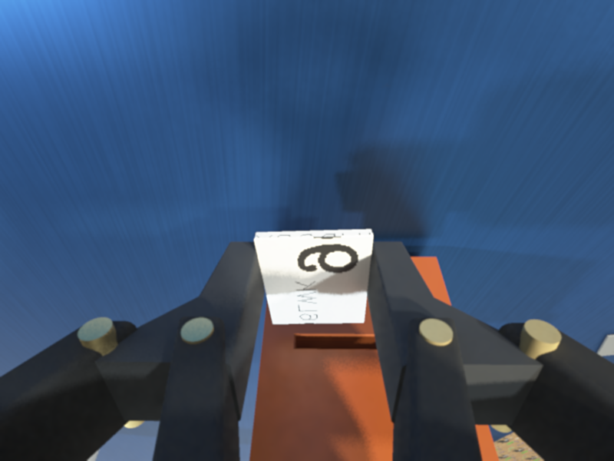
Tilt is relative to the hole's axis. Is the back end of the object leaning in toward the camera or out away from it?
away

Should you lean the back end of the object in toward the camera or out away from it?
toward

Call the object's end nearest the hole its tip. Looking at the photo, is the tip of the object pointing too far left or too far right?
It's pointing too far right.

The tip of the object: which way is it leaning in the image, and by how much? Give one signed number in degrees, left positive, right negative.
-2.5°

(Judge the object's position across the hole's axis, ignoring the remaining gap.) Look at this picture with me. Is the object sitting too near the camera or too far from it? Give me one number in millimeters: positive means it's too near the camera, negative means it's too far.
-2 mm

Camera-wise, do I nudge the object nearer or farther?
nearer

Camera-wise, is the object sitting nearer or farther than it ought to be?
farther

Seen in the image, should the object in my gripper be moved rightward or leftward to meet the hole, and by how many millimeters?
Rightward, 7 mm
